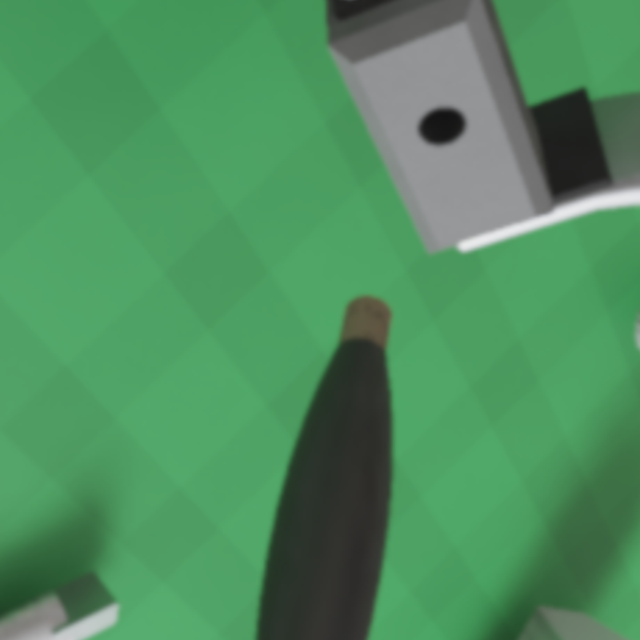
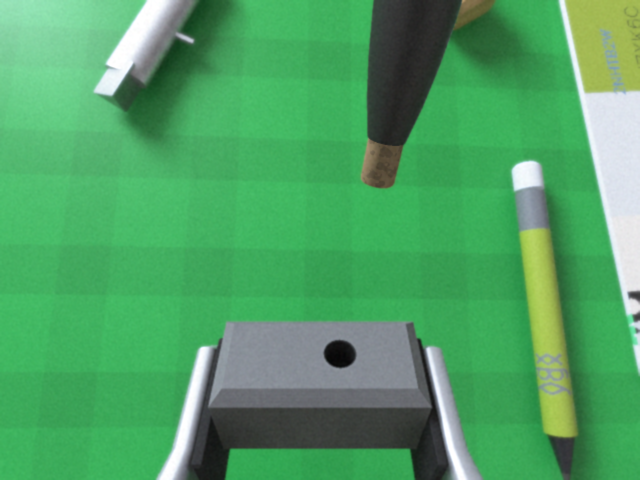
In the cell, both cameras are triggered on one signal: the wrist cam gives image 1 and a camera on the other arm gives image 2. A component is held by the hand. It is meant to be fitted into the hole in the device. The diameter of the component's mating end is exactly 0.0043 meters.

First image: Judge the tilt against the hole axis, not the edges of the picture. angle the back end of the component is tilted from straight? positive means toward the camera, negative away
+4.9°
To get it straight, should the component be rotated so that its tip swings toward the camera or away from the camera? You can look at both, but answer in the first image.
Toward the camera
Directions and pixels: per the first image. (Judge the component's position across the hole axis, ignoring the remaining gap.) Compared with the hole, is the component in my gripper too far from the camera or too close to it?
It's too close to the camera.
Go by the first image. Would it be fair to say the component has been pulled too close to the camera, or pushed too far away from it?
pulled
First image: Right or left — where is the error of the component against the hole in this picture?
Left
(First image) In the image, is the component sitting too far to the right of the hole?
No
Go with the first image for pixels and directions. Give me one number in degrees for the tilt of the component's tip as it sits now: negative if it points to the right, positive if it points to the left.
-9.8°
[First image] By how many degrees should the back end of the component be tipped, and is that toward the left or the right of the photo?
9.8°, toward the right.
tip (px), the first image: (368, 311)
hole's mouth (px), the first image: (442, 126)
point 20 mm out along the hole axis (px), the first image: (462, 268)
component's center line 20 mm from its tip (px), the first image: (336, 491)
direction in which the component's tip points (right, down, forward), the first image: [0.19, -0.77, 0.61]
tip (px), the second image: (377, 181)
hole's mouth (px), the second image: (340, 353)
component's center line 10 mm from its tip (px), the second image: (395, 99)
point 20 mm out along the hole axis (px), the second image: (345, 257)
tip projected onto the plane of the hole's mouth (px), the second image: (362, 311)
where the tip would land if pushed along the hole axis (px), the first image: (354, 124)
